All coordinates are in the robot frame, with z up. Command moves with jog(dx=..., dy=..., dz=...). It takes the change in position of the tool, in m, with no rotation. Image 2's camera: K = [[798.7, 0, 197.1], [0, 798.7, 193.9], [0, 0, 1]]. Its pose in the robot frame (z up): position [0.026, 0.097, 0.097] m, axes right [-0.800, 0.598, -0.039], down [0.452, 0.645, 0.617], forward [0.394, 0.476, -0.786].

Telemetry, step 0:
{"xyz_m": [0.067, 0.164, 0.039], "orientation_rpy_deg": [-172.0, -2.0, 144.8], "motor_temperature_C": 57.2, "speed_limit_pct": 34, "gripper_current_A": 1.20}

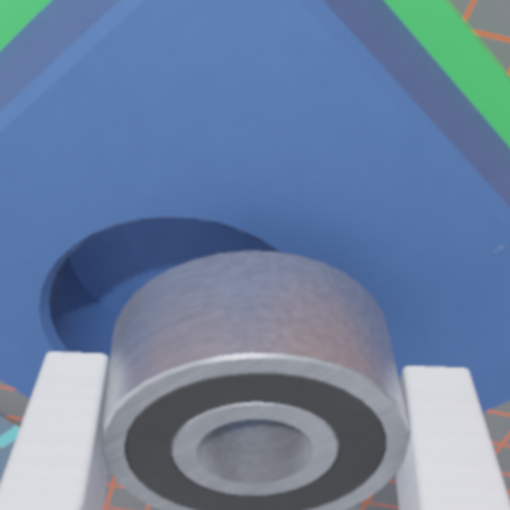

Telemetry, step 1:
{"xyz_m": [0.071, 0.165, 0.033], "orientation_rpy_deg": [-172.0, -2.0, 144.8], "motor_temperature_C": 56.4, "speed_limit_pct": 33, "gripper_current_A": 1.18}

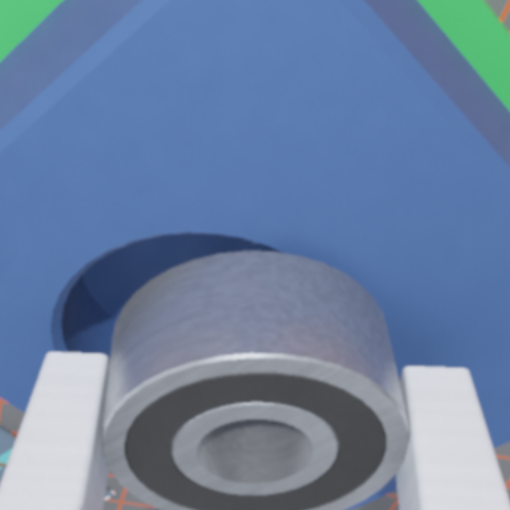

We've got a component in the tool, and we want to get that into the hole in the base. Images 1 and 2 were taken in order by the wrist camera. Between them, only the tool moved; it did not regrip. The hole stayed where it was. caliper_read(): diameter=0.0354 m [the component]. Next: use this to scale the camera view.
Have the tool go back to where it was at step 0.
jog(dx=-0.004, dy=-0.001, dz=0.006)

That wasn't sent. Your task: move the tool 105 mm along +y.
jog(dx=0.000, dy=0.105, dz=0.000)

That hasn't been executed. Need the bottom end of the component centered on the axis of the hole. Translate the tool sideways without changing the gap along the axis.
jog(dx=0.006, dy=-0.004, dz=0.000)
